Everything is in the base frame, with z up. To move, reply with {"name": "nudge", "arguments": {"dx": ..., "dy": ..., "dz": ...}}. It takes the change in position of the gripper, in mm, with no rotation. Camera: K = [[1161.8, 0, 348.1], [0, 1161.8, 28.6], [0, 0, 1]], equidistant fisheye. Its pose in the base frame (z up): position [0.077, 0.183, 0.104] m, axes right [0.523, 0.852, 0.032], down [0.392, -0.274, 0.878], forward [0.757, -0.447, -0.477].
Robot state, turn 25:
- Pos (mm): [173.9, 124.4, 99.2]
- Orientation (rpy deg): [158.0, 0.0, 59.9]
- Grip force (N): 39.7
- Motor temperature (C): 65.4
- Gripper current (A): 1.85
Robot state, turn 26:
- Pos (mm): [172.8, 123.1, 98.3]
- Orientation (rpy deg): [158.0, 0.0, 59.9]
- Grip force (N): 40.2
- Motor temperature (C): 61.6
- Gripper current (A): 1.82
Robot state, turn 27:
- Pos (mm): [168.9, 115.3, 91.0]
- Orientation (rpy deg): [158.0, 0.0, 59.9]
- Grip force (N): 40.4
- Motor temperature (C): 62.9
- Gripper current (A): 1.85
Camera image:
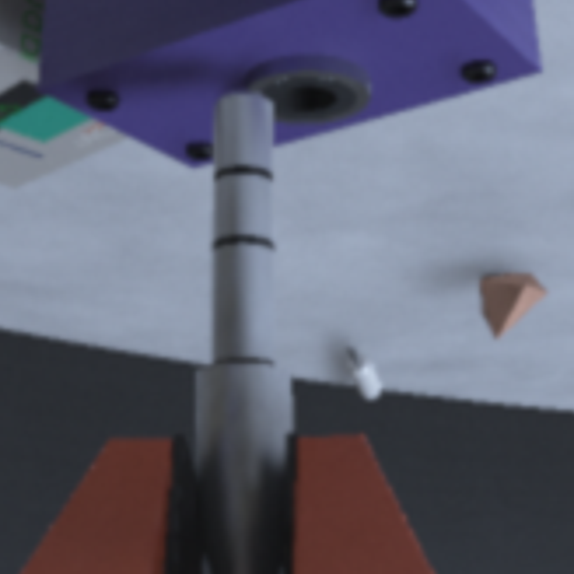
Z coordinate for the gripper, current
91.0 mm
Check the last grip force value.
40.4 N
